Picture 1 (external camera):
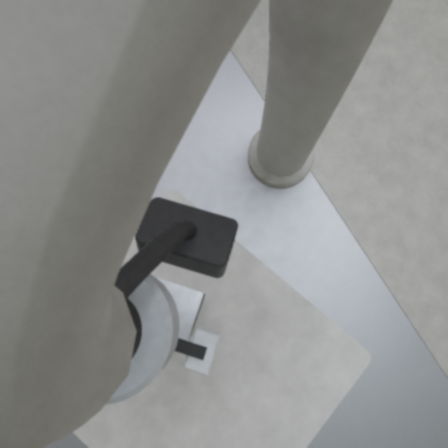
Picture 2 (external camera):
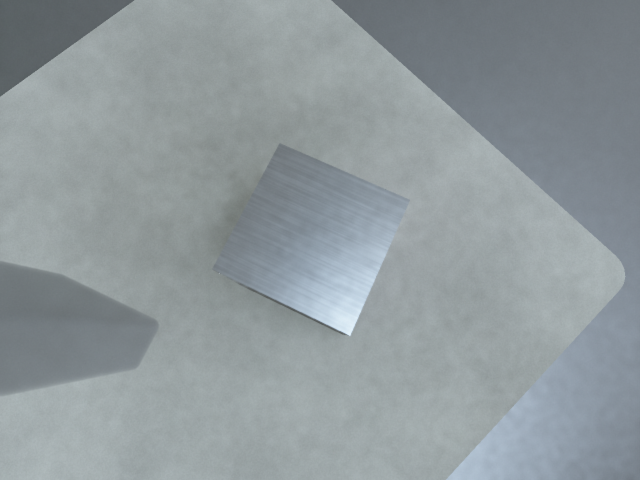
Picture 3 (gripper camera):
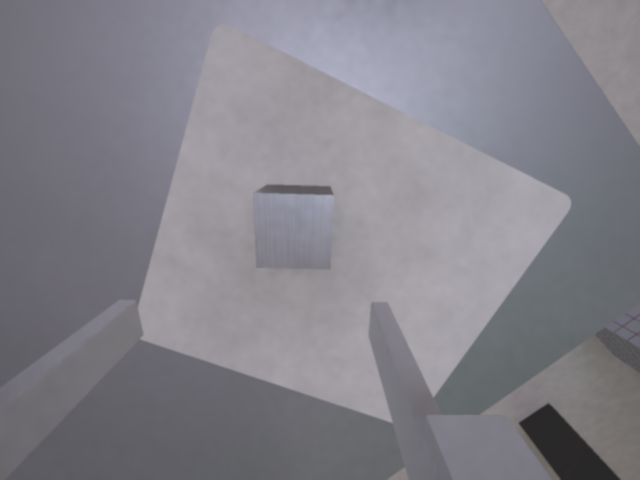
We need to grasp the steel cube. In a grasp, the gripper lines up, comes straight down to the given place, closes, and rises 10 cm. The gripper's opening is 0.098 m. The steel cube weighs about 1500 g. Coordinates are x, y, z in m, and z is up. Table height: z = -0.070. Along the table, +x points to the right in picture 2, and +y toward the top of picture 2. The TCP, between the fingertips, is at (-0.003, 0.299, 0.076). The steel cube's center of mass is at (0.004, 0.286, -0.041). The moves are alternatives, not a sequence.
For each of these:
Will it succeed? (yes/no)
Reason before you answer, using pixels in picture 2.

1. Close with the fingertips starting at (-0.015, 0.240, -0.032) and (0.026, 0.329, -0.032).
Open fingertips: (266, 355) and (361, 151)
Their height above the table: 0.038 m
Way in: clear.
The fingers overlap it by 0.019 m from their tips.
Width at the pads: 0.056 m
Once gripped, the pads press on it head-on.
Weight: about 1500 g
Center of mass: (314, 248), 0.002 m horizontally from the middle of where it's gripped
The pads can hold that.
Answer: yes

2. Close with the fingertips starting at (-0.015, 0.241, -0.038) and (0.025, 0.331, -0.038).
Open fingertips: (267, 349) and (358, 153)
Their height above the table: 0.032 m
Way in: clear.
The fingers overlap it by 0.025 m from their tips.
Width at the pads: 0.057 m
Once gripped, the pads press on it head-on.
Weight: about 1500 g
Center of mass: (314, 248), 0.001 m horizontally from the middle of where it's gripped
The pads can hold that.
Answer: yes
